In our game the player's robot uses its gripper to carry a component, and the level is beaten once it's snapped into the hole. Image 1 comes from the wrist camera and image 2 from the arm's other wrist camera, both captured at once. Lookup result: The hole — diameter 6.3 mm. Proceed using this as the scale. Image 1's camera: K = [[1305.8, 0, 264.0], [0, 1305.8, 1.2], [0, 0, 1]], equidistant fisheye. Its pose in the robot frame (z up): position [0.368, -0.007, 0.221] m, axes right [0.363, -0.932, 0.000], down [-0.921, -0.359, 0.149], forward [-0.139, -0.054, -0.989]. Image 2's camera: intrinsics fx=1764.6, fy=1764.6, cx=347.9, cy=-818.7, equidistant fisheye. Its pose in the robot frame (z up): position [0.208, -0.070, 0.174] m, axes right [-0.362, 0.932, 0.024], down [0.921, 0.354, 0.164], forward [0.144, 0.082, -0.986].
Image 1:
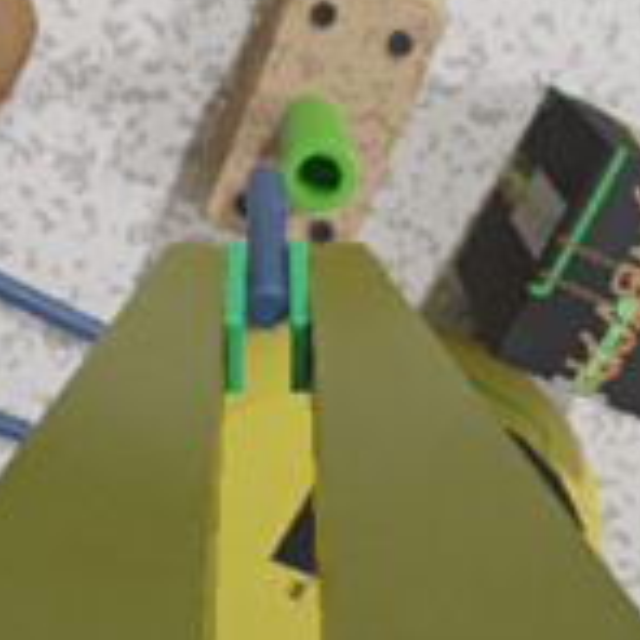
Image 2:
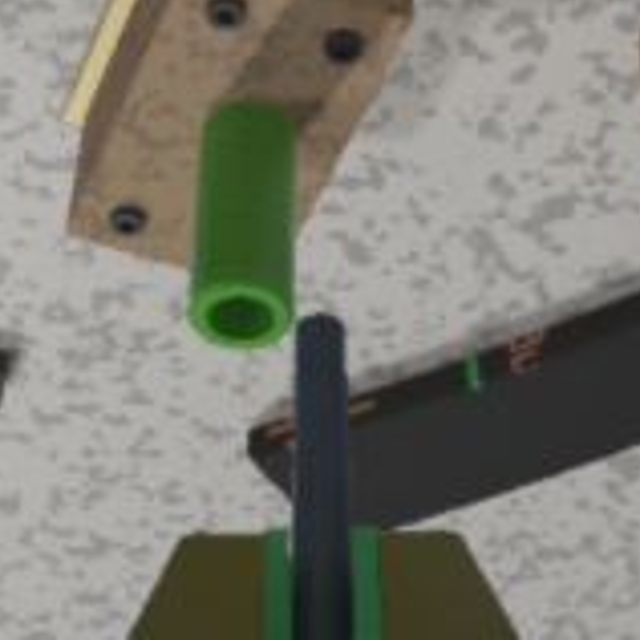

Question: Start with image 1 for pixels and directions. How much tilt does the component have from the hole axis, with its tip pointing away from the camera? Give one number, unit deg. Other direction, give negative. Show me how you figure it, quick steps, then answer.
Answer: If it were straight, the component would be seen about 16° from end-on
It's seen about 18° from end-on
Its rear end leans 18 - 16 = 2° away from the camera, so its tip points toward the camera
So: -2
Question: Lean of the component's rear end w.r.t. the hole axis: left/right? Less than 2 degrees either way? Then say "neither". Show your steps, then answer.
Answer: Tip at [264, 179]
30 mm back along its center line: [266, 264]
If it were straight, that would be at [264, 257]
The difference has a component of 1.6 px right
At about 9.24 px/mm, that's 1.6 / 9.24 = 0.2 mm
Its rear end leans asin(0.2 / 30) = 0° that way
So: neither
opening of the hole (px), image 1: [319, 176]
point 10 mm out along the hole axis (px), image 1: [322, 199]
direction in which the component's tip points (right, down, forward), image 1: [-0.01, -0.18, 0.98]
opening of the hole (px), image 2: [240, 318]
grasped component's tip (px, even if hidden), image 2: [320, 326]
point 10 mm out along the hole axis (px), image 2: [238, 396]
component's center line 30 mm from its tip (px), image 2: [321, 575]
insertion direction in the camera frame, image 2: [-0.02, -0.16, 0.99]
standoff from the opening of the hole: 1.1 mm
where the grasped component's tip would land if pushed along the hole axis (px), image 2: [320, 318]
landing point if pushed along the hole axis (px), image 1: [264, 177]
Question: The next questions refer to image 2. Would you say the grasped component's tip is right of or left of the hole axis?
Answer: right
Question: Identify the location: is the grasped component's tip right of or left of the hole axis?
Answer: right
